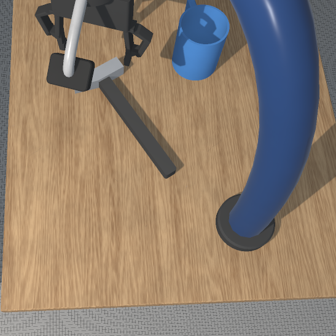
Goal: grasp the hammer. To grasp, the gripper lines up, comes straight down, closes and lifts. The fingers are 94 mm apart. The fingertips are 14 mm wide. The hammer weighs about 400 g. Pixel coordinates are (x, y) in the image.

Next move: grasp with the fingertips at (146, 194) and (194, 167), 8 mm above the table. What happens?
The fingers miss it, and close on air.
